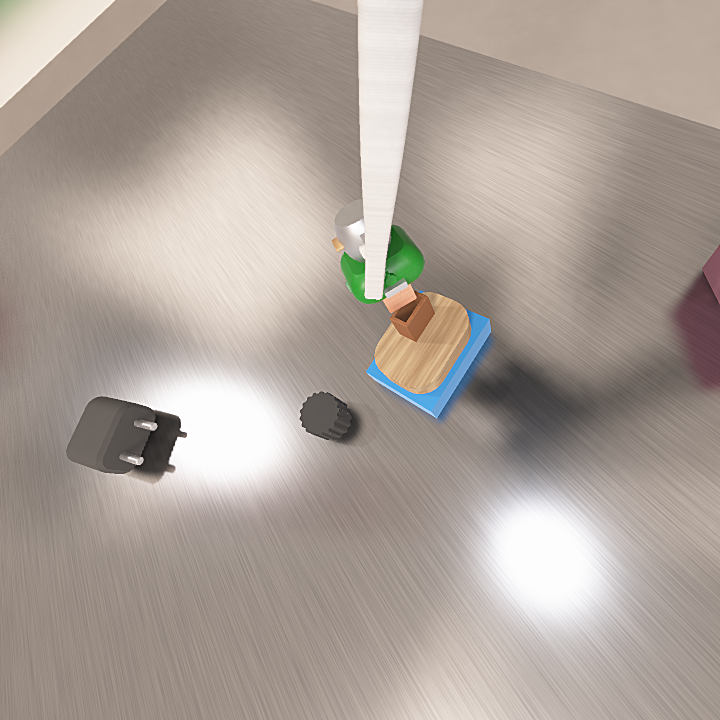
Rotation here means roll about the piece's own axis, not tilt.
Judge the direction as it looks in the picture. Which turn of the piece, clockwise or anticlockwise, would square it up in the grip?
Clockwise

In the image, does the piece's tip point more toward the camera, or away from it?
Away

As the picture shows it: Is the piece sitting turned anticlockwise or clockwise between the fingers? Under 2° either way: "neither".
Anticlockwise

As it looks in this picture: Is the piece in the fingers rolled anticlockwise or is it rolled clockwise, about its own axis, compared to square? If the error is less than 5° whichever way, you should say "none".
Anticlockwise

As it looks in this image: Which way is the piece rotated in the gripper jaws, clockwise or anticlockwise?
Anticlockwise
